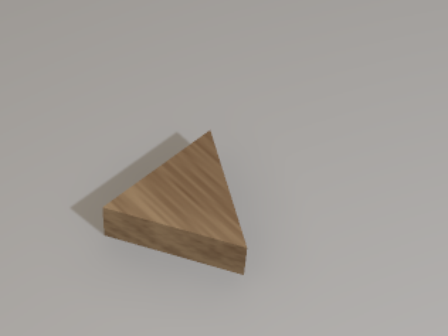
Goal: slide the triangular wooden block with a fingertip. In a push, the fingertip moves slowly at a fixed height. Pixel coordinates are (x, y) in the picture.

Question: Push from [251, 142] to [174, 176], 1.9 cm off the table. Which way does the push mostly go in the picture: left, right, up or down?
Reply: left

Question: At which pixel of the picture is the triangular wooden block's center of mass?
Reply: [186, 208]

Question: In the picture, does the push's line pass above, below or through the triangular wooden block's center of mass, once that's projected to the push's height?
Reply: Above it

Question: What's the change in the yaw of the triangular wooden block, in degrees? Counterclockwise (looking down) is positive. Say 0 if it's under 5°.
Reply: 42
